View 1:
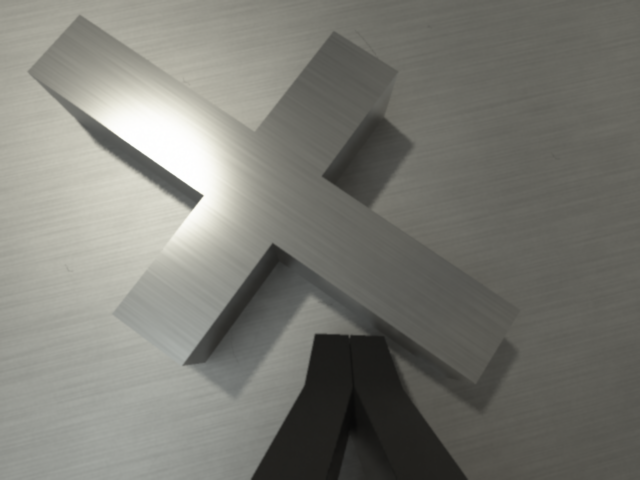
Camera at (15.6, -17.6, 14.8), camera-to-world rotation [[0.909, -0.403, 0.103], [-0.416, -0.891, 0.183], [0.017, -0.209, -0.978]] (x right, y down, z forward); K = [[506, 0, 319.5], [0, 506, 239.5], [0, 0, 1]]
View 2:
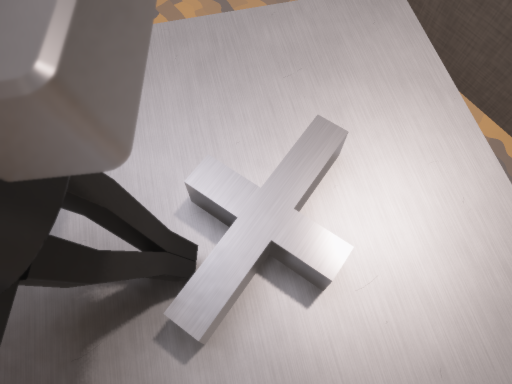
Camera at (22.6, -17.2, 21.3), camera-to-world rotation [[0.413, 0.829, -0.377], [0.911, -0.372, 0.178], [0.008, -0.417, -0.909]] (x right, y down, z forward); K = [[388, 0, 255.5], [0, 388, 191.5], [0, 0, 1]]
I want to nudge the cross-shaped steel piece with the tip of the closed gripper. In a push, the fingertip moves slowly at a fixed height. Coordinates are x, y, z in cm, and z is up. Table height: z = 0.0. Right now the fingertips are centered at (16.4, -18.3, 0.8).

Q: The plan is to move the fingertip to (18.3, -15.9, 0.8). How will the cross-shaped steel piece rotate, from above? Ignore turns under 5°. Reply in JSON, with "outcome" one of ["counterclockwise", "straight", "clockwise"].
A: {"outcome": "counterclockwise"}

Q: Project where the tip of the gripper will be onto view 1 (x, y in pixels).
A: (372, 250)
